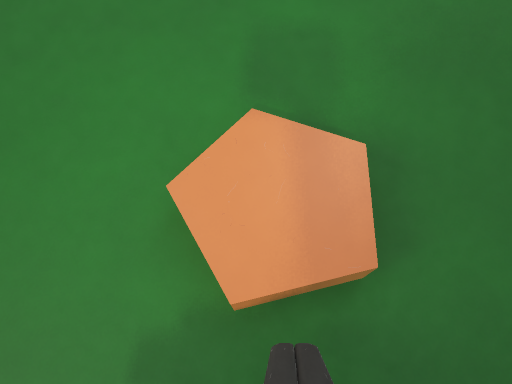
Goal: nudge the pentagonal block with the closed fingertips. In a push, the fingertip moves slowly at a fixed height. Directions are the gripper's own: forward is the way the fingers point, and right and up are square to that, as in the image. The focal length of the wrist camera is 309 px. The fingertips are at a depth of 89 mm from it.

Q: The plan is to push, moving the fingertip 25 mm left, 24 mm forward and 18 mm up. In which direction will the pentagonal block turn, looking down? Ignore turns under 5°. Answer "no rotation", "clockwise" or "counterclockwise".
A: clockwise

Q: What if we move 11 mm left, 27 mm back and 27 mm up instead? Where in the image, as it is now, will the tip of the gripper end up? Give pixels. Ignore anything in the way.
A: (253, 383)

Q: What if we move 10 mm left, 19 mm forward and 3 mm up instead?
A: (258, 292)
